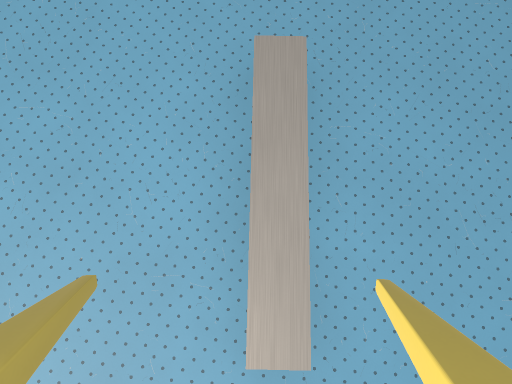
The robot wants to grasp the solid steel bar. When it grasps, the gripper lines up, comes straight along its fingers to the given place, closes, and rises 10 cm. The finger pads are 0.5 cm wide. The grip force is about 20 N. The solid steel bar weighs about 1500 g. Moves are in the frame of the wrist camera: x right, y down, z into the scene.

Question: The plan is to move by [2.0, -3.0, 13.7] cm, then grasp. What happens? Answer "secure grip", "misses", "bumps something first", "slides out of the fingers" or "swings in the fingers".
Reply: secure grip

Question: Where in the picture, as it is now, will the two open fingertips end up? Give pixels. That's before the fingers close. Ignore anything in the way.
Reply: [214, 185] and [340, 187]

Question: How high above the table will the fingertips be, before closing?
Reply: 0.7 cm

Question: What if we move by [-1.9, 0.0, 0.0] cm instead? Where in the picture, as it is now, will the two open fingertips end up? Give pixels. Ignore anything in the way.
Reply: [31, 280] and [310, 284]

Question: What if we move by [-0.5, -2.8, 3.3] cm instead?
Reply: [119, 188] and [335, 190]

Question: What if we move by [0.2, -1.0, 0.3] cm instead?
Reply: [106, 246] and [377, 250]
